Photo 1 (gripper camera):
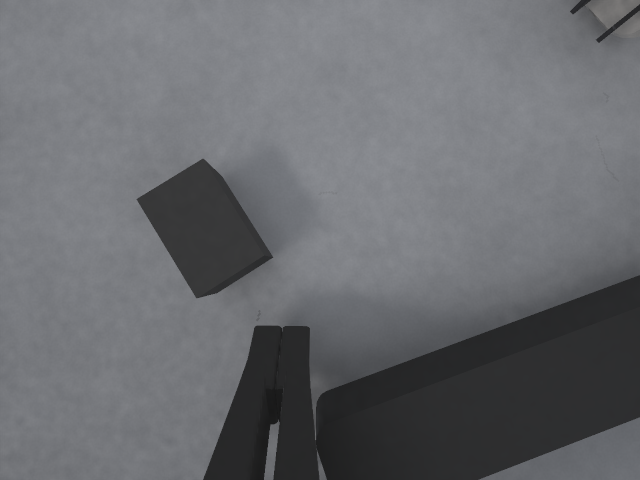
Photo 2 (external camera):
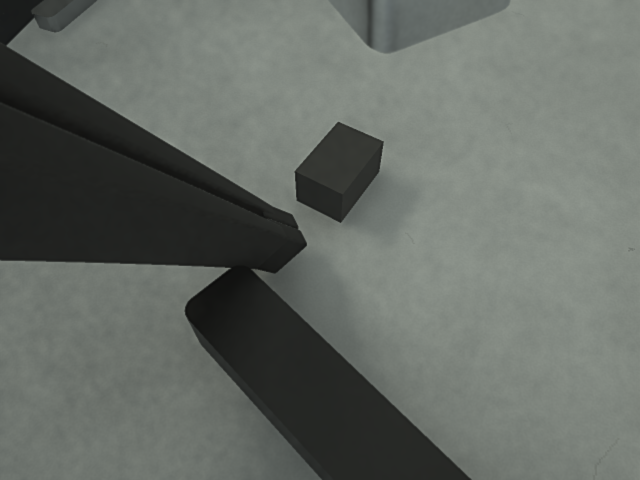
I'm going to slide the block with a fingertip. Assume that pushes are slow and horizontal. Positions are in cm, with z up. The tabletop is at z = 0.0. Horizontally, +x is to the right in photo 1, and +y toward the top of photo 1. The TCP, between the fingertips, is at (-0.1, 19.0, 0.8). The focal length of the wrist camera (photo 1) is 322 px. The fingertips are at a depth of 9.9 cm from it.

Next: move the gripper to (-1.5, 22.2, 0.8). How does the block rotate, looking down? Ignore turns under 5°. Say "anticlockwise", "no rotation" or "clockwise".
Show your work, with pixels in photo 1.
The push goes from (283, 344) to (240, 242).
In photo 1, it goes mostly up.
The center of mass is at (210, 230).
The push's line passes right of the center of mass.
Pushing up, right of the center of mass, turns it counterclockwise.
Answer: anticlockwise
